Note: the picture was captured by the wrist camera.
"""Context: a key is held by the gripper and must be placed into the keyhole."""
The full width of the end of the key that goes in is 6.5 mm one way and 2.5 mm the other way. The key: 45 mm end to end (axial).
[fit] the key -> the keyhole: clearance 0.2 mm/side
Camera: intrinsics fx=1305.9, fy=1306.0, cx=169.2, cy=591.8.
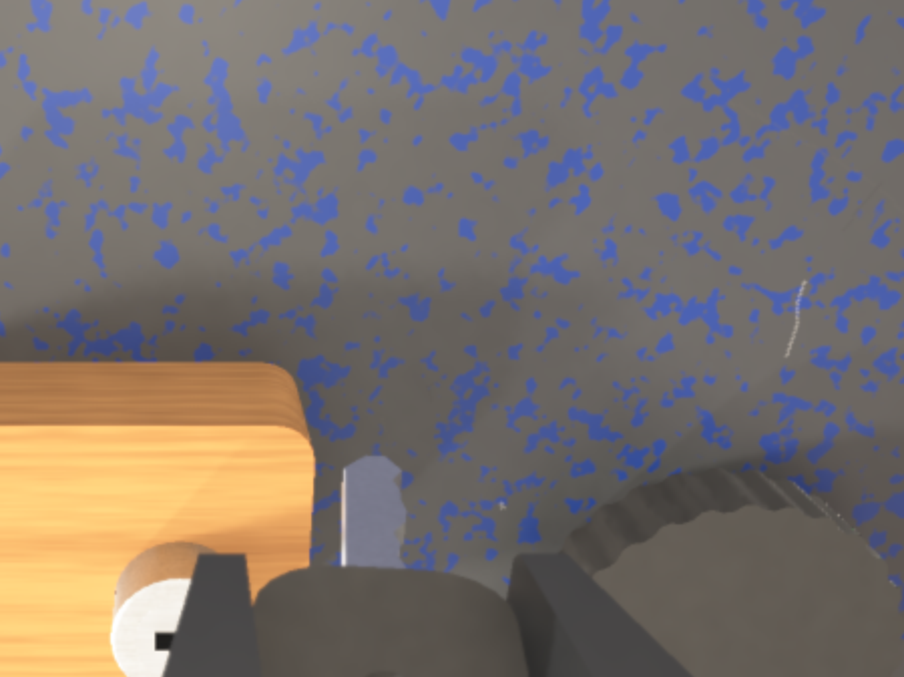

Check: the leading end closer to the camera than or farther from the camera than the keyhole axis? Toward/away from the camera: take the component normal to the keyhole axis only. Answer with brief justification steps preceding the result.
Leading end at (374, 466), keyhole at (180, 641)
Gap along the axis ≈ 29.0 mm
Pushed straight in, it lands at (342, 375)
Its miss has a component of 239.3 px closer to the camera
Scale that way ≈ 6.95 px/mm
Offset = 239.3 / 6.95 = 34.4 mm
Final answer: closer
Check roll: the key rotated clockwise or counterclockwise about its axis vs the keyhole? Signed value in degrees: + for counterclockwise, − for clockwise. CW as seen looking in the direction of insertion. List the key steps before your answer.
Across its leading end, its midline runs from (365, 466) to (383, 466)
Matched to the keyhole, that would run from (365, 466) to (383, 466)
So it's rolled about 0°
Final answer: 0
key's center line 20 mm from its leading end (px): (379, 567)
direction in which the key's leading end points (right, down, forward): [0.11, -0.54, 0.83]
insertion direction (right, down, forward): [0.00, -0.47, 0.88]
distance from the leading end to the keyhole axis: 42.9 mm
